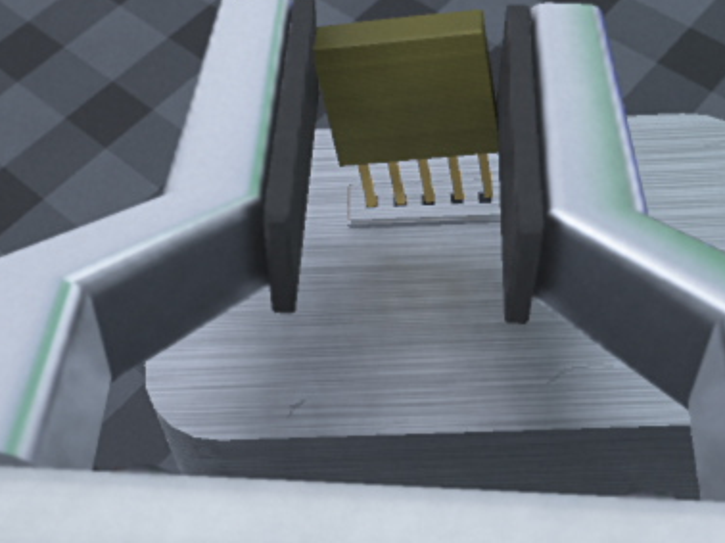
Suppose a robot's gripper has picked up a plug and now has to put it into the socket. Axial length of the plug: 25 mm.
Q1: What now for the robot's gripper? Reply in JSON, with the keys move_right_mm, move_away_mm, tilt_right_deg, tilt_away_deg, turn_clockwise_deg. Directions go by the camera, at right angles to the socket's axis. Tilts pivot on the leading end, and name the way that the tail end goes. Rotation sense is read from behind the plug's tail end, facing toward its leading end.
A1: {"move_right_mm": -0.2, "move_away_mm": 3.3, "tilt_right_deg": 6, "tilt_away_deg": -13, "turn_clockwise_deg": -3}
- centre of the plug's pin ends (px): (429, 199)
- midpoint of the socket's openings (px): (428, 199)
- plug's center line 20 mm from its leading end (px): (403, 62)
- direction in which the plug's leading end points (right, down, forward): [0.18, 0.82, 0.54]
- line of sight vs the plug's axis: 49°
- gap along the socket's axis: 0.5 cm
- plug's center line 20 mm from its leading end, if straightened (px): (425, 88)
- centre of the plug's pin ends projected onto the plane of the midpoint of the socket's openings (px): (430, 221)
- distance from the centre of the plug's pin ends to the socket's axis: 0.3 cm
